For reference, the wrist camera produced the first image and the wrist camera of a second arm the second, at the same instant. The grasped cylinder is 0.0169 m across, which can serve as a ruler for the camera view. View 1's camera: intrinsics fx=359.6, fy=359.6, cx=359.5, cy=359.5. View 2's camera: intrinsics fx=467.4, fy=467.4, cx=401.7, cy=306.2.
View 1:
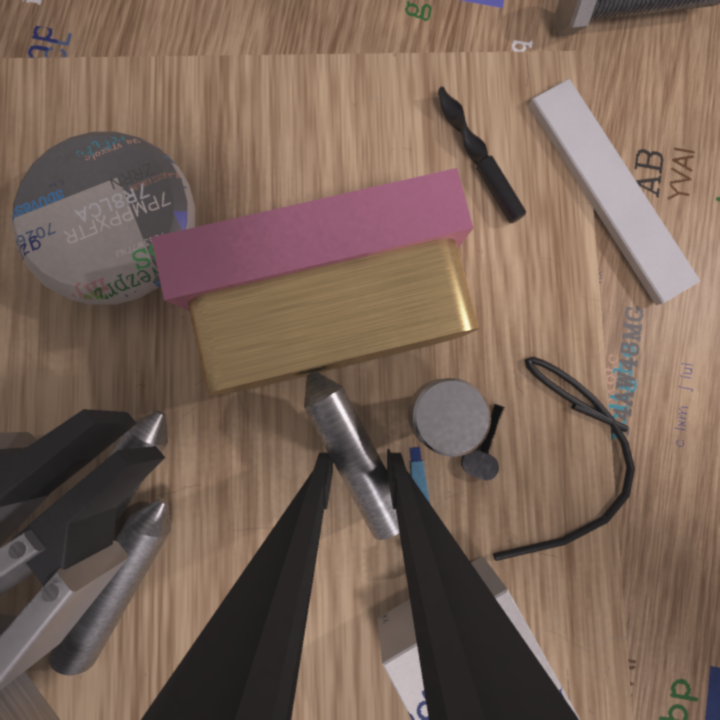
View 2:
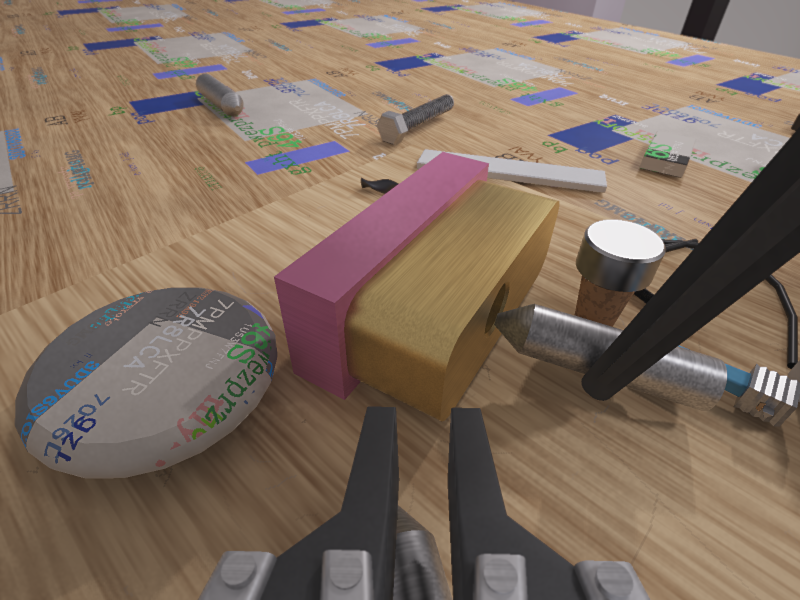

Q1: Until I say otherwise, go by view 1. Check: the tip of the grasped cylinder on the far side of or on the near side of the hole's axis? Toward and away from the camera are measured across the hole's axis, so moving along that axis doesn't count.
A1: Far side
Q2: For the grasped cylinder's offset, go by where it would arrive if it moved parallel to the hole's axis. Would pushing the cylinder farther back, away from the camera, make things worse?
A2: Yes
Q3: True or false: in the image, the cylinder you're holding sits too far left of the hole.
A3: True
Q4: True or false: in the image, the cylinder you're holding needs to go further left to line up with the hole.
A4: False
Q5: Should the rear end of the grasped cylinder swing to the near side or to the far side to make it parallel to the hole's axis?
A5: Near side
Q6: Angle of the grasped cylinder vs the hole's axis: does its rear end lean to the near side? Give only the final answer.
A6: No
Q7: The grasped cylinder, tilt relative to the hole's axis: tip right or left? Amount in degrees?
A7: Left, 14°
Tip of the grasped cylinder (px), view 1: [311, 373]
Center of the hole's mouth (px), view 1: [315, 369]
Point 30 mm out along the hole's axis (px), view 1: [334, 448]
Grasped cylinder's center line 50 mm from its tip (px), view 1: [370, 485]
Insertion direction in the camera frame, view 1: [-0.24, -0.97, 0.07]
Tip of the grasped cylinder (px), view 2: [495, 319]
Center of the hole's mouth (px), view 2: [497, 309]
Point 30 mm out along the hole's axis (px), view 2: [589, 344]
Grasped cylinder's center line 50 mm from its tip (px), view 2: [651, 366]
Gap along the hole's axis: 0.7 mm
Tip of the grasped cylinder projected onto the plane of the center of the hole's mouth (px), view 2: [493, 318]
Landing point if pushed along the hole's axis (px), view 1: [310, 371]
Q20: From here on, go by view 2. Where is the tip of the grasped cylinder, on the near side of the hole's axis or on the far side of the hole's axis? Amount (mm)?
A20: Near side, 0.2 mm
